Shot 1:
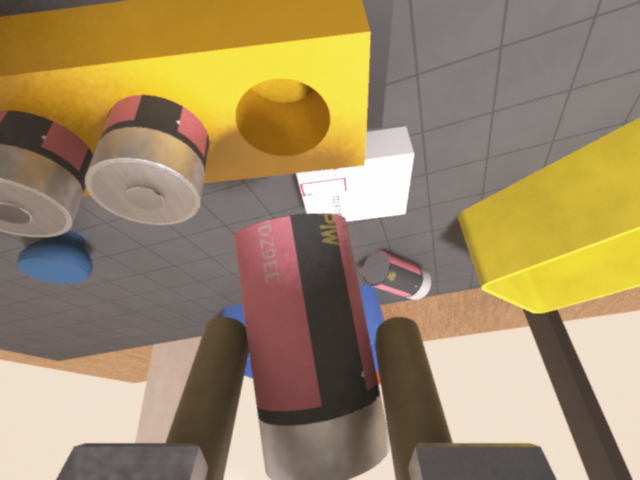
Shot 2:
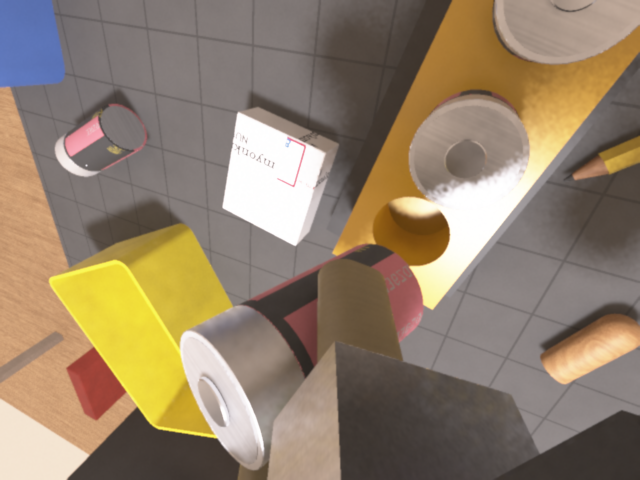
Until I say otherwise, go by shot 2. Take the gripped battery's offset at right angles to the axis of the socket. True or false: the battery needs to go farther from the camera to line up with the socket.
False
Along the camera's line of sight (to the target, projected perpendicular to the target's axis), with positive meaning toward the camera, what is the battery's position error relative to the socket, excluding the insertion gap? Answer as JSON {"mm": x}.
{"mm": -1.0}
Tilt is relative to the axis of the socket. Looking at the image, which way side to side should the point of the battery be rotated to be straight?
Left
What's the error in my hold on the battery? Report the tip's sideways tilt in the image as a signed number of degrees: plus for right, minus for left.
21.8°
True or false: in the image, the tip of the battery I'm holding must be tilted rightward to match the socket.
False
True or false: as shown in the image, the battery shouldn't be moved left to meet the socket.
True
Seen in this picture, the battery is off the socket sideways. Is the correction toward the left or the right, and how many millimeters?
Toward the right, 2.4 mm
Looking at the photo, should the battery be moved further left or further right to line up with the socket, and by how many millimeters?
Further right, 2.4 mm
